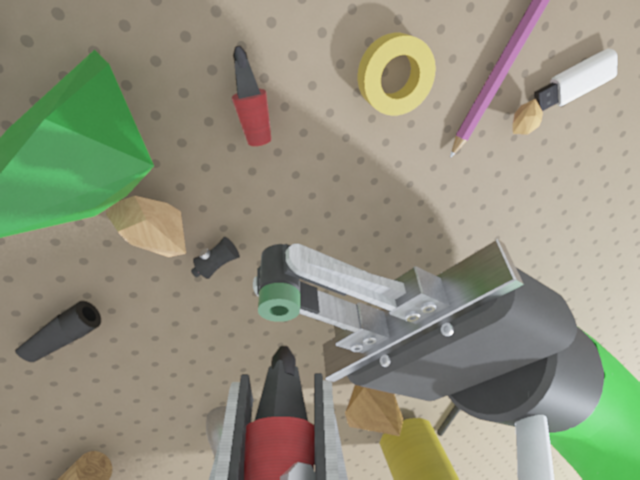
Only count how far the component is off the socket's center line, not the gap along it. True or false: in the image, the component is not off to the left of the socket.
True

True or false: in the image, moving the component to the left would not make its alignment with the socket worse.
True

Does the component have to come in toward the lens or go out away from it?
out

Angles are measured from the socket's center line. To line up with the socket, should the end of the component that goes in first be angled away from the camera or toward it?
toward
